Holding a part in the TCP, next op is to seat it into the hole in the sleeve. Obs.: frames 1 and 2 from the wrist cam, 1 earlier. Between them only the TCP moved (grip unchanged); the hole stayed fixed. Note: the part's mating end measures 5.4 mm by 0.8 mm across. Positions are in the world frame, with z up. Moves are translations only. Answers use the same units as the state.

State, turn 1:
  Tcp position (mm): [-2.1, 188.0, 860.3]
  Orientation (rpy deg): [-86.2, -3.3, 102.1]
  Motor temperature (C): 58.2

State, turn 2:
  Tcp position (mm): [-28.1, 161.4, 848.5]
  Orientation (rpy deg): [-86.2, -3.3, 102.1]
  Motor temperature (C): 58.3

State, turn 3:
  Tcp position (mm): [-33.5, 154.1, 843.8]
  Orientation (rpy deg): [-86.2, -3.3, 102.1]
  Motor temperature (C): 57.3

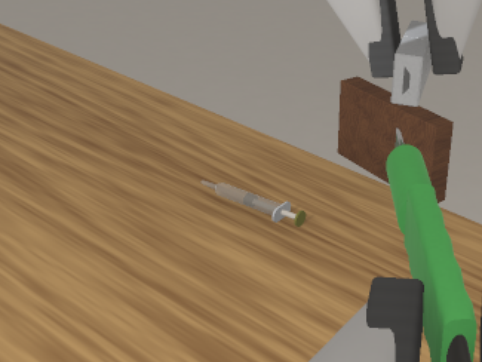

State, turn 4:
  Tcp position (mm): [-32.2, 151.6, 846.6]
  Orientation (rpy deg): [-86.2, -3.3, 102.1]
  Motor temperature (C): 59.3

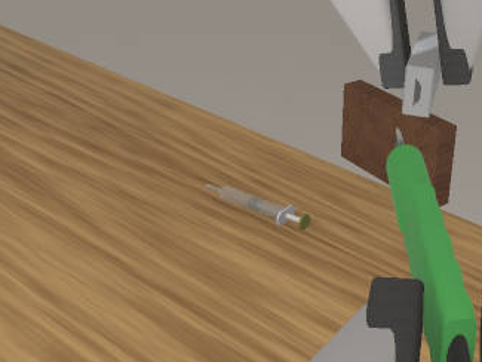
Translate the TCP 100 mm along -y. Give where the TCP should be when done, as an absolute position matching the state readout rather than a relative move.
[-32.2, 51.6, 846.6]
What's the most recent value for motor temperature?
59.3 C
